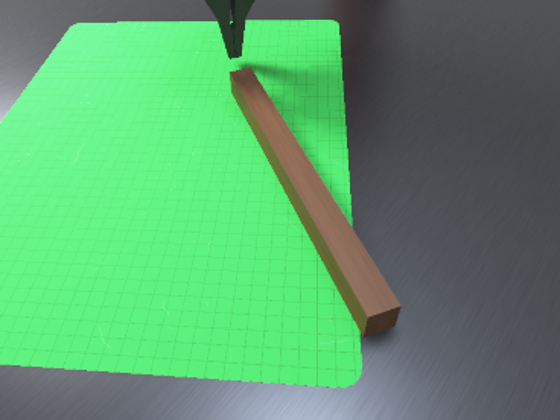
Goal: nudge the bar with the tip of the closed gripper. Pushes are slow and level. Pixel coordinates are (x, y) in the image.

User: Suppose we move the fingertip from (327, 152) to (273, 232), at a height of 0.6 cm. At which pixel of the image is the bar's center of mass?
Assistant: (293, 171)

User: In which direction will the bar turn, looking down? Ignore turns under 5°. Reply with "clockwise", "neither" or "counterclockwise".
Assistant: clockwise
